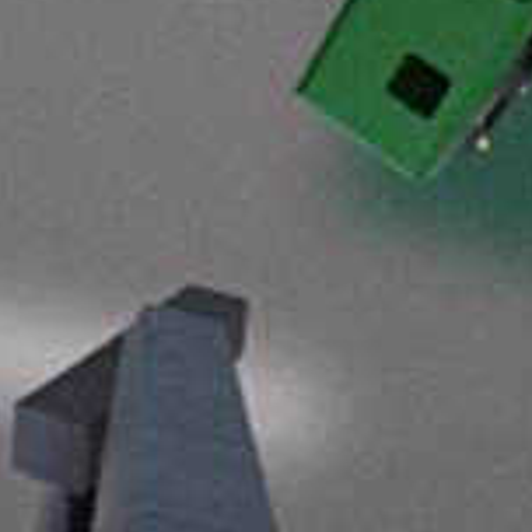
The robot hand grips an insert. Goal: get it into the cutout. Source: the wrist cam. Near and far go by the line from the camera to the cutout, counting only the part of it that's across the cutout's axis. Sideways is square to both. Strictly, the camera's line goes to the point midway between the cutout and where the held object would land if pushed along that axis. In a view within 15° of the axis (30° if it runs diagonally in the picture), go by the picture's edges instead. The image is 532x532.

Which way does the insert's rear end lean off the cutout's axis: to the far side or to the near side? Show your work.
Tip at (214, 320)
30 mm back along its center line: (58, 441)
If it were straight, that would be at (31, 492)
The difference has a component of 45.4 px to the near side
At about 6.2 px/mm, that's 45.4 / 6.2 = 7.3 mm
Its rear end leans asin(7.3 / 30) = 14° that way, so its tip points to the far side
=> Near side
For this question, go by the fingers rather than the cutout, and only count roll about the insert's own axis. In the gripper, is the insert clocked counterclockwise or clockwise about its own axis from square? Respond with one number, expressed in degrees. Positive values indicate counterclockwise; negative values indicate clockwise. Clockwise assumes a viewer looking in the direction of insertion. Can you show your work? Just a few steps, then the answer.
Across its tip, its midline runs from (184, 312) to (246, 329)
Square in the fingers, that would run from (188, 299) to (241, 342)
So it's rolled about 27° counterclockwise
=> 27
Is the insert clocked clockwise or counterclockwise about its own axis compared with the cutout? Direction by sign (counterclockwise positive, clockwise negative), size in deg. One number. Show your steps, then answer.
Across its tip, its midline runs from (184, 312) to (246, 329)
Matched to the cutout, that would run from (188, 299) to (241, 341)
So it's rolled about 27° counterclockwise
=> 27
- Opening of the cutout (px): (418, 85)
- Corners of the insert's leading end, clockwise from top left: (187, 282), (249, 298), (242, 359), (181, 341)
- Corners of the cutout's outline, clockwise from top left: (408, 49), (454, 81), (428, 121), (383, 89)
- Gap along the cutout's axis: 59.6 mm
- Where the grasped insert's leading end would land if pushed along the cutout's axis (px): (431, 95)
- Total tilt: 15 degrees
